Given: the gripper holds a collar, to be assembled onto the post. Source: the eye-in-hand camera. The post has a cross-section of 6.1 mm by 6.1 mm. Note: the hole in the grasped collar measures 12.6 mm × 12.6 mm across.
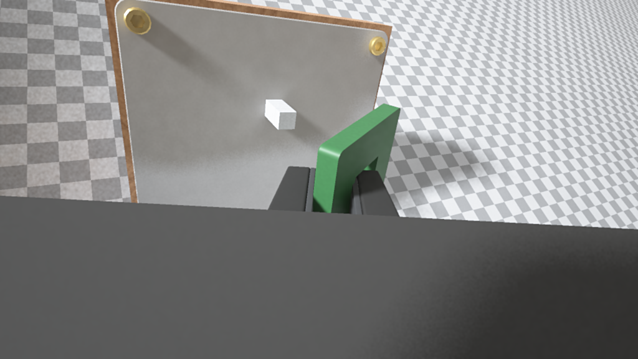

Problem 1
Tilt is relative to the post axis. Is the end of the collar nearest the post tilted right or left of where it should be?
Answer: left
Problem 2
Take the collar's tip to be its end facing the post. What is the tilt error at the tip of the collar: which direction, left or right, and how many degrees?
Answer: Left, 33°
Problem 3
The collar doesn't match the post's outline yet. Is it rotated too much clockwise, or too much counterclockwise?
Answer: It's rotated too much counterclockwise.
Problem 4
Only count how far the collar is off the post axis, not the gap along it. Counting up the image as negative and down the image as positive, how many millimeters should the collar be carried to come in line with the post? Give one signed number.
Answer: -1 mm
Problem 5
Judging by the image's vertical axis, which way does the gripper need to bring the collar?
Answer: Up
